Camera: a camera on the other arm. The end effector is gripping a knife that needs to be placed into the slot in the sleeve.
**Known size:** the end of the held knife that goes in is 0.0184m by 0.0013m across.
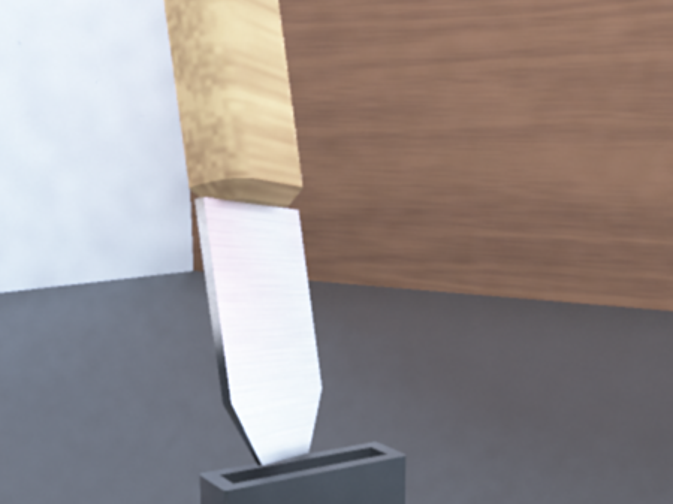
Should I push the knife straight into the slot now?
No. Tilt the knife's top 6.2° right and 11.5° towards the camera, pivoting on its tip. Roll it 28.6° clockwise, as seen from its top. Shift the knife 2.8 mm right. Then push it straight in.
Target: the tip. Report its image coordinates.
(284, 458)
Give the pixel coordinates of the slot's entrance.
(307, 464)
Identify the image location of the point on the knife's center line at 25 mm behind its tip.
(257, 259)
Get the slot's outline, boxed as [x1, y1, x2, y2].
[219, 447, 387, 483]
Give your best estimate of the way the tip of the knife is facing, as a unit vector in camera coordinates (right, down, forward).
[0.12, 0.99, 0.05]
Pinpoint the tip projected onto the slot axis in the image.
(307, 458)
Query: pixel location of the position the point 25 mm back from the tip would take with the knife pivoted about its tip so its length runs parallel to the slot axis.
(279, 258)
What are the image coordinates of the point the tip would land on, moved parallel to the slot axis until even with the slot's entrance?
(284, 464)
